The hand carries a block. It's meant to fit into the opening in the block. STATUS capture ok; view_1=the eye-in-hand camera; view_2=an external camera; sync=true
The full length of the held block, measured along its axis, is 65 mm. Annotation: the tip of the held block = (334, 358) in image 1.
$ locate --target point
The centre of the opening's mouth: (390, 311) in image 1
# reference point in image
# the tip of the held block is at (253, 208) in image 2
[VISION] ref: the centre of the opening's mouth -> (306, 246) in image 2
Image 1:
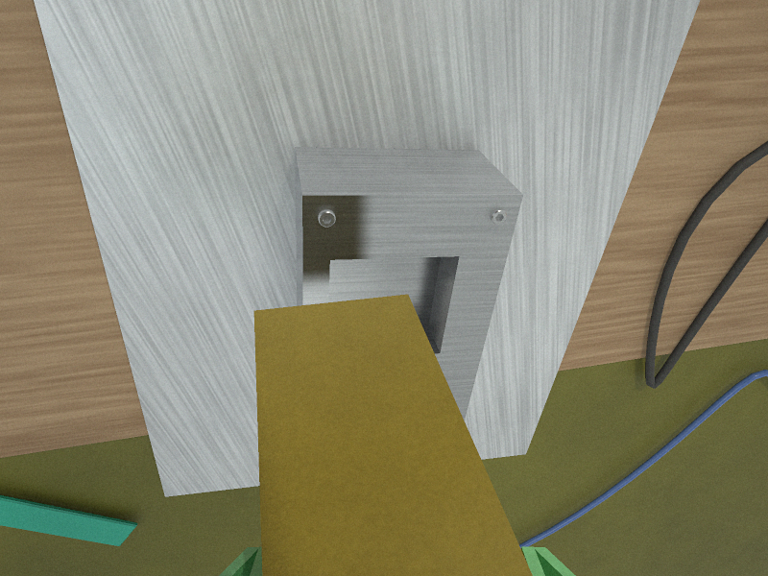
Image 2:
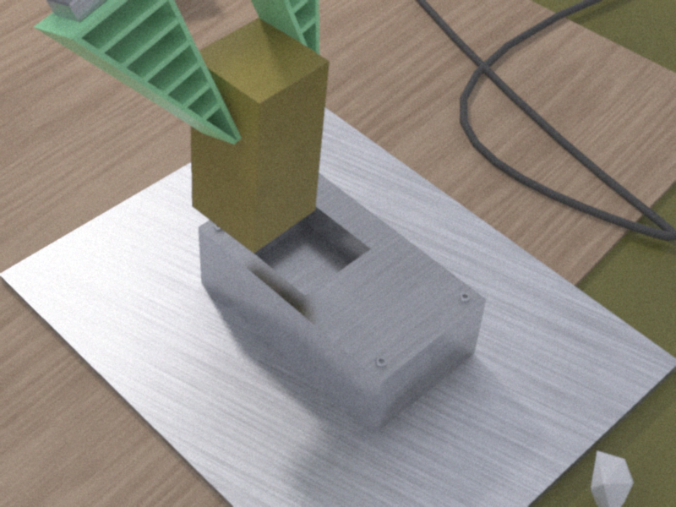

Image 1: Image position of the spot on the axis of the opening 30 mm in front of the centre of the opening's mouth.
(417, 392)
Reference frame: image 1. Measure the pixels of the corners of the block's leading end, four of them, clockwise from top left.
(253, 310), (408, 293), (399, 396), (269, 415)
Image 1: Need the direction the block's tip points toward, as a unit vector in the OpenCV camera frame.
[-0.22, -0.58, 0.79]
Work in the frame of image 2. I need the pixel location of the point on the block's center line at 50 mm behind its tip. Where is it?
(258, 96)
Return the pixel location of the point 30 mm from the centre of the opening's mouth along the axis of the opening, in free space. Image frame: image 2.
(309, 188)
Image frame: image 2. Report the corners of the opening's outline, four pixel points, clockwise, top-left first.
(242, 243), (308, 200), (371, 249), (304, 295)
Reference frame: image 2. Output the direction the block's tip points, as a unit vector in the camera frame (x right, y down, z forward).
[-0.08, 0.68, 0.73]
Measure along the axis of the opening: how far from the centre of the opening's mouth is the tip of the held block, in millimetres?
26 mm
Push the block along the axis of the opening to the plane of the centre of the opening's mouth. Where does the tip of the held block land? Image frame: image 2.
(254, 258)
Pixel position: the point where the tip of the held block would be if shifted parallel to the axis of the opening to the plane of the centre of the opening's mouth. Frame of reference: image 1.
(322, 288)
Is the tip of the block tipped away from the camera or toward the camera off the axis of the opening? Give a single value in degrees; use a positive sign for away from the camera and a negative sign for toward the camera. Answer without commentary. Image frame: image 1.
-1.2
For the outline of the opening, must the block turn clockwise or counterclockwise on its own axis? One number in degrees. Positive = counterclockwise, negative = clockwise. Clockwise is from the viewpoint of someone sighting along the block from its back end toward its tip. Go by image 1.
-3.1
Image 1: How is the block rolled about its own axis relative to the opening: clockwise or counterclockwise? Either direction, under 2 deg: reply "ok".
counterclockwise
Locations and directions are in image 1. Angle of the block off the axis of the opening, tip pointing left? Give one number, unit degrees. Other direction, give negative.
1.4
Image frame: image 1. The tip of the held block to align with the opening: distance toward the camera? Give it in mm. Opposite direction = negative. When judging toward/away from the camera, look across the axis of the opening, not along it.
-13
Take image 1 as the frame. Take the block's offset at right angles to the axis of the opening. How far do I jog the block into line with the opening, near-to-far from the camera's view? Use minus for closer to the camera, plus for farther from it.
+13 mm
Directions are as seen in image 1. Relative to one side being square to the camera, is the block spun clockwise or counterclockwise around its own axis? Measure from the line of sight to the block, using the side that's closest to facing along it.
clockwise
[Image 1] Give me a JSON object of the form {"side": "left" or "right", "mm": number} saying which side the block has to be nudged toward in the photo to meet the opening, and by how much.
{"side": "right", "mm": 16}
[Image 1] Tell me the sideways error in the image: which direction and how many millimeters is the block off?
Left, 16 mm
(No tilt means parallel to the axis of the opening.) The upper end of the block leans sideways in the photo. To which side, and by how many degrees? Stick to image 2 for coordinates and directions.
Right, 1.8°
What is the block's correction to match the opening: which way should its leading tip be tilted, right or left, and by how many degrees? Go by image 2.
Right, 1.8 degrees
